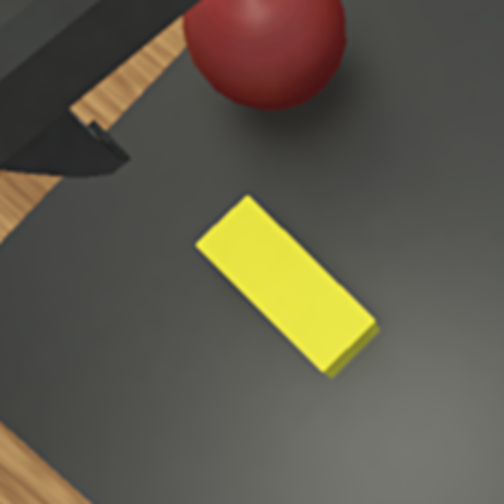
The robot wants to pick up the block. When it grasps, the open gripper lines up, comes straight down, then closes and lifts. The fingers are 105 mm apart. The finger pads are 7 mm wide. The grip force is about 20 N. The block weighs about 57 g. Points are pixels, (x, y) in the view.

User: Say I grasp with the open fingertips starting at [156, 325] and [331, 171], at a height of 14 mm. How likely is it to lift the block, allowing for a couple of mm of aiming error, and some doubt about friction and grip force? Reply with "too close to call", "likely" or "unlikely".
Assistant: likely
